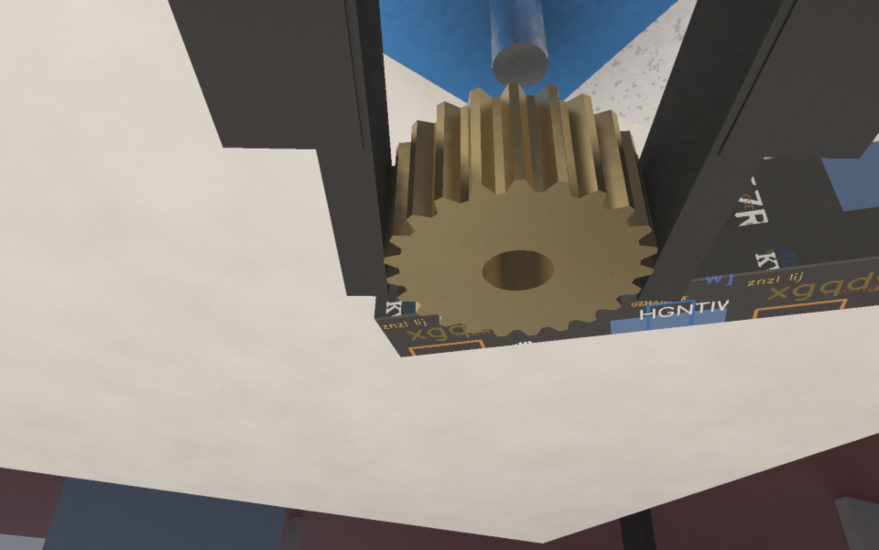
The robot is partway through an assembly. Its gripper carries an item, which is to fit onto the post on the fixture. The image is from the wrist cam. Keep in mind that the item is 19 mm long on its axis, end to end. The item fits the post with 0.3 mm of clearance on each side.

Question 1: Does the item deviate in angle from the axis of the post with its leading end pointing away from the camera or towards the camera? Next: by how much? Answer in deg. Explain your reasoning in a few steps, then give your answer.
If it were straight, the item would be seen about 48° from end-on
It's seen about 48° from end-on
Its back end leans 48 - 48 = 0°
So: 0°
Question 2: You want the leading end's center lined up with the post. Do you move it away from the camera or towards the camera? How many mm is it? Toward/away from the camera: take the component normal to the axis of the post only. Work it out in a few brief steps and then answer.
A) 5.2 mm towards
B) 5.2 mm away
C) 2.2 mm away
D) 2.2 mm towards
Leading end at (512, 180), post at (520, 66)
Gap along the axis ≈ 26.3 mm
Pushed straight on, it lands at (506, 77)
Its miss has a component of 9.3 px away from the camera
Scale that way ≈ 4.3 px/mm
Offset = 9.3 / 4.3 = 2.2 mm
So: D
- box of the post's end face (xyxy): [492, 42, 548, 88]
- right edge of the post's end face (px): (548, 63)
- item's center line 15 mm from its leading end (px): (517, 252)
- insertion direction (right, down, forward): [0.01, -0.83, 0.55]
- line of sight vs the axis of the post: 39°
